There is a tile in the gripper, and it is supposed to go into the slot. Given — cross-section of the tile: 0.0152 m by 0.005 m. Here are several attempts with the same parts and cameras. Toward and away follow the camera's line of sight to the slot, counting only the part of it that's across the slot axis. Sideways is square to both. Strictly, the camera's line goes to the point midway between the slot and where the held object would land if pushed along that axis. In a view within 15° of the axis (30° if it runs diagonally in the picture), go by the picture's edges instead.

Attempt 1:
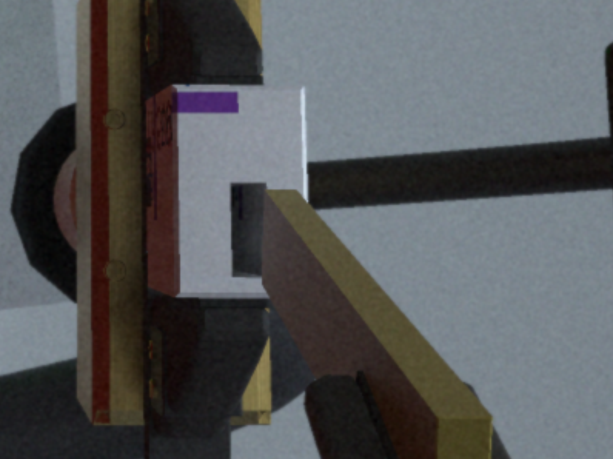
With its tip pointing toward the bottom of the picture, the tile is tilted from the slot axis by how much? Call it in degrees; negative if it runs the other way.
-15
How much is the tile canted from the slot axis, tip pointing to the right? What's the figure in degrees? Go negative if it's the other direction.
3
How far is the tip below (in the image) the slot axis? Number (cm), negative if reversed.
0.07
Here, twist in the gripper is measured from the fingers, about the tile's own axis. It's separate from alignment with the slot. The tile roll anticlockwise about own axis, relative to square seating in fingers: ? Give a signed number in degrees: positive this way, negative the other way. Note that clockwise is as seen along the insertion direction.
0
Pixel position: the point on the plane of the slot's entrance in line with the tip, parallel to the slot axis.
x=241, y=233

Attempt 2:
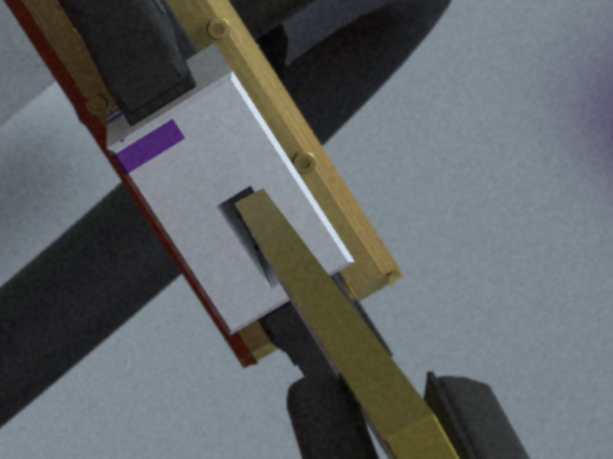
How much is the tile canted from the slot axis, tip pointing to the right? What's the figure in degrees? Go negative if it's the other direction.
-3
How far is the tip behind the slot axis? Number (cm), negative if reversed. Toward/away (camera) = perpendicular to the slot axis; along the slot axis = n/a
-0.30
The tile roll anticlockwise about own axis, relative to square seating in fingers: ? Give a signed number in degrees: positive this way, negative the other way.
30
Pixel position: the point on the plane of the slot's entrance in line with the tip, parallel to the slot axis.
x=262, y=217

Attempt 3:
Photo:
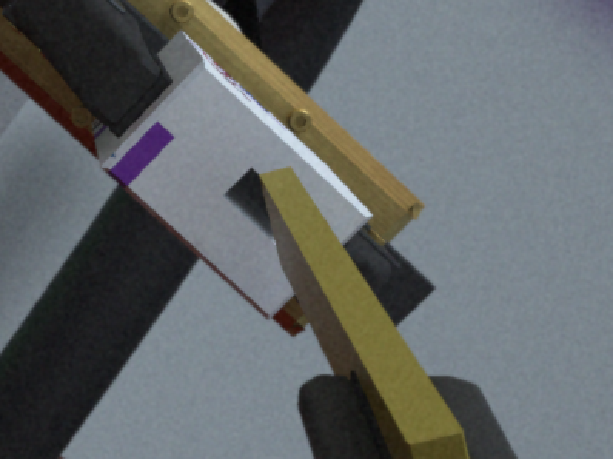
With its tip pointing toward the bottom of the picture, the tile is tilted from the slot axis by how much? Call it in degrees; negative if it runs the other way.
-2
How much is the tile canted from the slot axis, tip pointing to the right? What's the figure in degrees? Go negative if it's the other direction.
1
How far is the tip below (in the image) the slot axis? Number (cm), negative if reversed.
-0.22
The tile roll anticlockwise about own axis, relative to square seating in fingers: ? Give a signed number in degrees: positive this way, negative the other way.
15
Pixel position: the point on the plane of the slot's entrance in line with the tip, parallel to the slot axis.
x=276, y=202

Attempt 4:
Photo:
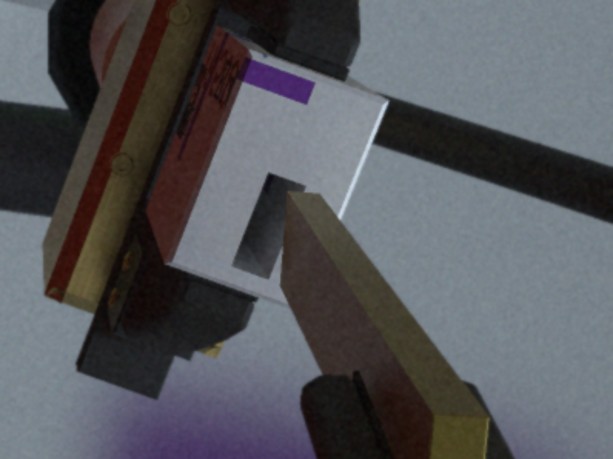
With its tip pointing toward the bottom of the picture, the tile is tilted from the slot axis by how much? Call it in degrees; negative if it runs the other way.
0
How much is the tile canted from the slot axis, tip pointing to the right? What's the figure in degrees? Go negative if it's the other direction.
3
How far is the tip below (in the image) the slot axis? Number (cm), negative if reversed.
-0.02
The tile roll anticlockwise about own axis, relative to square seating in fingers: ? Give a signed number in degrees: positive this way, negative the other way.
-3
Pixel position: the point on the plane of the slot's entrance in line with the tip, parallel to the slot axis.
x=288, y=225

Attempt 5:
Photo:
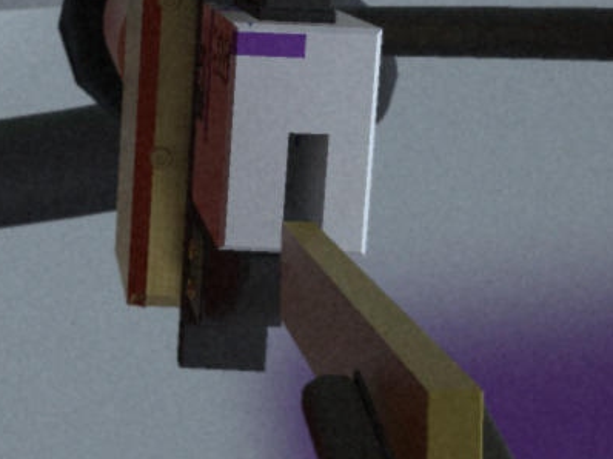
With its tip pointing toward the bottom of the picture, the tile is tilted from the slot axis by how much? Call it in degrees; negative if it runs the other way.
5
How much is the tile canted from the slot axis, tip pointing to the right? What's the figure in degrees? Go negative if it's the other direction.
2
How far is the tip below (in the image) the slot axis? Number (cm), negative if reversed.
1.11
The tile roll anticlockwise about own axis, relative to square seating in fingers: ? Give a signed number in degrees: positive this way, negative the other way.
0
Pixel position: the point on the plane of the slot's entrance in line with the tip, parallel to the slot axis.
x=282, y=249

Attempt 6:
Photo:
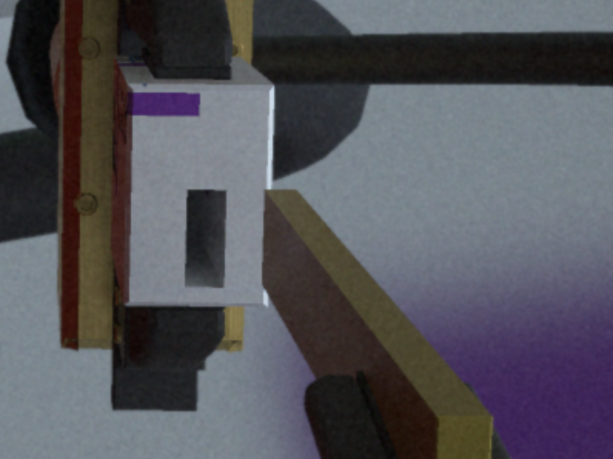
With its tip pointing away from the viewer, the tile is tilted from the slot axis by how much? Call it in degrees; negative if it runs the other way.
0
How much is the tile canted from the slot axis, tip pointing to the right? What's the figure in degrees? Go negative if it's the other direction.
0
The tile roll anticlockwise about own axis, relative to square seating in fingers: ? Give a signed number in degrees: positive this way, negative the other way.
0
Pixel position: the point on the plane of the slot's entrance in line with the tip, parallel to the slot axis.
x=263, y=214

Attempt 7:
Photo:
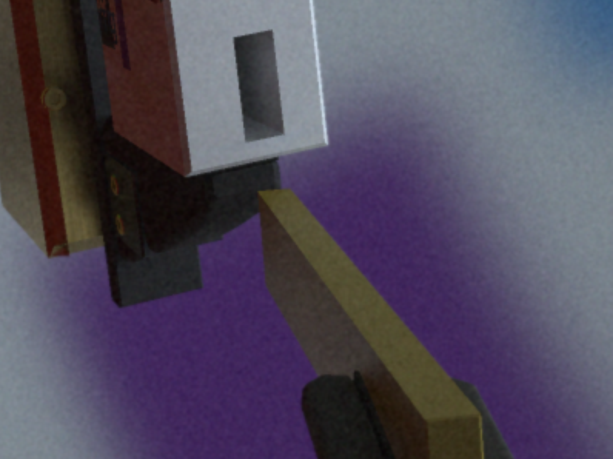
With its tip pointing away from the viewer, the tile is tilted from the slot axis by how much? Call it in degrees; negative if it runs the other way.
14
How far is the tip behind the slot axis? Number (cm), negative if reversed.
1.44
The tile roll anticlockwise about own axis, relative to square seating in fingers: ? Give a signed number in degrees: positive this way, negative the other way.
6
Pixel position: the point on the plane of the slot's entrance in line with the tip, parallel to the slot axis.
x=274, y=234
